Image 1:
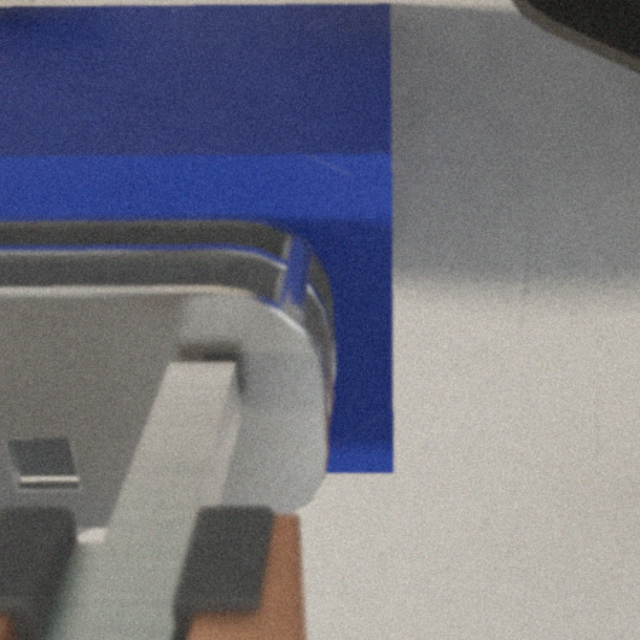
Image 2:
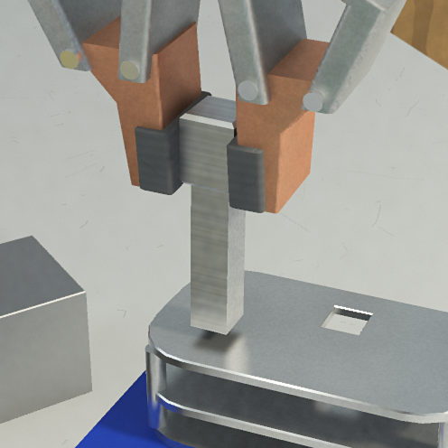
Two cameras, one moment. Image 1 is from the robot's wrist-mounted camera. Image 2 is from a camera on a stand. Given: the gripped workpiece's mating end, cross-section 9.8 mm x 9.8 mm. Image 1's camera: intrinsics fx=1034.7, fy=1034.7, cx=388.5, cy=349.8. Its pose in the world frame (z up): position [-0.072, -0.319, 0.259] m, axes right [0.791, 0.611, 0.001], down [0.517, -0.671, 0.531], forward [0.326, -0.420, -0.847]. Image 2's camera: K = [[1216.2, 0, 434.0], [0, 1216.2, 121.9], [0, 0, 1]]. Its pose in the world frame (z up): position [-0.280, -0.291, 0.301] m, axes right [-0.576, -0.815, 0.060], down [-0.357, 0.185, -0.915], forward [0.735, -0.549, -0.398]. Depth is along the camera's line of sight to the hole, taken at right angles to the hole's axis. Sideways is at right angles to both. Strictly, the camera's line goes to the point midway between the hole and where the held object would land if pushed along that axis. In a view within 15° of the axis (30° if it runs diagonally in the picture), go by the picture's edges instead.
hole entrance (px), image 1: (42, 465)
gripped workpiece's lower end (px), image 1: (205, 389)
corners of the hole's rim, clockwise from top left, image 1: (4, 440), (69, 439), (79, 490), (17, 490)
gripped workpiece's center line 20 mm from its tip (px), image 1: (180, 473)
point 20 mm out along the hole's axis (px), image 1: (4, 551)
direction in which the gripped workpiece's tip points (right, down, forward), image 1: [0.02, -0.53, 0.85]
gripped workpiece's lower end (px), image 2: (217, 320)
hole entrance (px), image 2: (346, 320)
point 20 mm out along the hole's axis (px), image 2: (348, 252)
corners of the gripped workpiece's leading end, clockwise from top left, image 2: (208, 306), (243, 314), (226, 334), (190, 325)
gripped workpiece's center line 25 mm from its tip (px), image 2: (218, 233)
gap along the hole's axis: 3.0 mm
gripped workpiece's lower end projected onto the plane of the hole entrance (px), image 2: (217, 330)
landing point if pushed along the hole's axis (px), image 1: (208, 378)
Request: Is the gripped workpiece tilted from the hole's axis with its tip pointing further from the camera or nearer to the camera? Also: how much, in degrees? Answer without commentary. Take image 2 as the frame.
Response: further, 1 degree
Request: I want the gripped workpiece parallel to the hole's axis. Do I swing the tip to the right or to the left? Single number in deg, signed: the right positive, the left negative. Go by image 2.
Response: 1
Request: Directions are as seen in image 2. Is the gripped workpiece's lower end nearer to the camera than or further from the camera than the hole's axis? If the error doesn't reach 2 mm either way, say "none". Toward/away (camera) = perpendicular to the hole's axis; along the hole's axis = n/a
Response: nearer
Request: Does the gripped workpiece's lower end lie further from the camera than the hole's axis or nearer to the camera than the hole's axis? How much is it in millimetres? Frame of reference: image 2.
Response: nearer, 4.3 mm
